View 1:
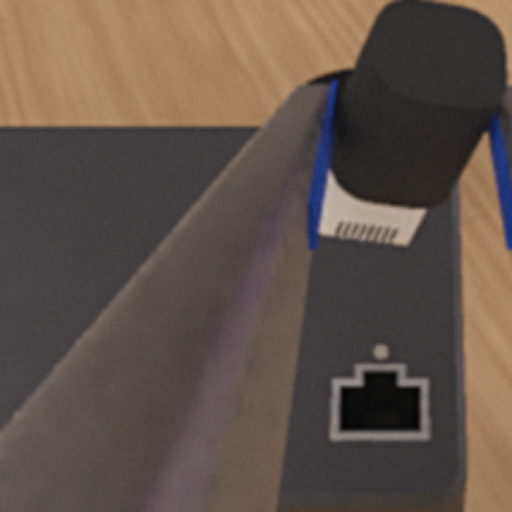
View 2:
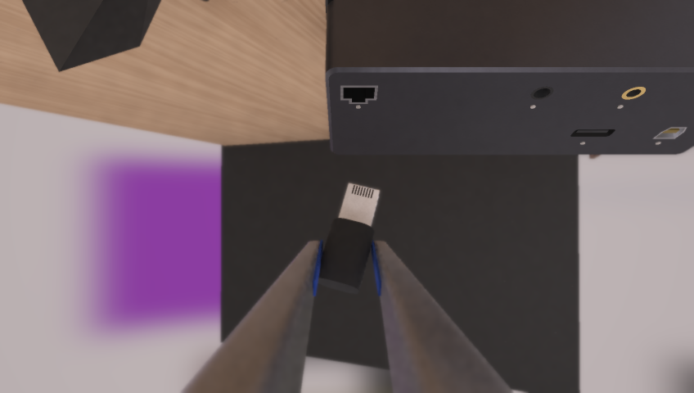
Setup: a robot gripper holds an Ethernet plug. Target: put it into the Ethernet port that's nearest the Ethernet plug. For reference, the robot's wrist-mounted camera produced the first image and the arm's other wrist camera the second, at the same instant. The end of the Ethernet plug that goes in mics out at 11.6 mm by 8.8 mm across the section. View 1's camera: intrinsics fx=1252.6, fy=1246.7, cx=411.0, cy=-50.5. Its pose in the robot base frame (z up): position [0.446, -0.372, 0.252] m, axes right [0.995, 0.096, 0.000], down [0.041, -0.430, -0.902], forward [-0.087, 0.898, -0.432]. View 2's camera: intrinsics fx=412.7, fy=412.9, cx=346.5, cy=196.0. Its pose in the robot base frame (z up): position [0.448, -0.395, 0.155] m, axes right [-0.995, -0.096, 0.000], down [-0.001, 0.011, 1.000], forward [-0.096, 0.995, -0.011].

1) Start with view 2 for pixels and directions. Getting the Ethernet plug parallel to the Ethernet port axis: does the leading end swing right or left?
left
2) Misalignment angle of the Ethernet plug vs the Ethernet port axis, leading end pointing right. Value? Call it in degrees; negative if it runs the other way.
15
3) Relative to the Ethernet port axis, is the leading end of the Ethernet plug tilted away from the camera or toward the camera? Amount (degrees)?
away, 1°
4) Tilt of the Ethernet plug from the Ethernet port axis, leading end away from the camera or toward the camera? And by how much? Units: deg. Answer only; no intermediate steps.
away, 1°
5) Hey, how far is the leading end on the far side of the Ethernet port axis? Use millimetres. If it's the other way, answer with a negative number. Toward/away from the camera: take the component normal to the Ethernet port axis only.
11.0
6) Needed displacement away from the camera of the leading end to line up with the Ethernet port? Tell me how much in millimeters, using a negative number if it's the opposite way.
-11.0
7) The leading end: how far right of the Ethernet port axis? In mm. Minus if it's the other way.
1.3
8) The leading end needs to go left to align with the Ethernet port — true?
yes
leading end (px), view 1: (362, 217)
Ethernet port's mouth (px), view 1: (380, 408)
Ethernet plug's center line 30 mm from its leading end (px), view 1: (425, 86)
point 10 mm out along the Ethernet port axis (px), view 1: (378, 380)
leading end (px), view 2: (363, 189)
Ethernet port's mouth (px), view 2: (358, 93)
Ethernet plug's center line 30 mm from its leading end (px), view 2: (342, 267)
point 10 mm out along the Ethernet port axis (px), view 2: (359, 115)
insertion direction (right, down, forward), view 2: [0.00, -0.92, 0.39]
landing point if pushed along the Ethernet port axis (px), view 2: (362, 110)
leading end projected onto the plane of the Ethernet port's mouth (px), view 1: (369, 336)
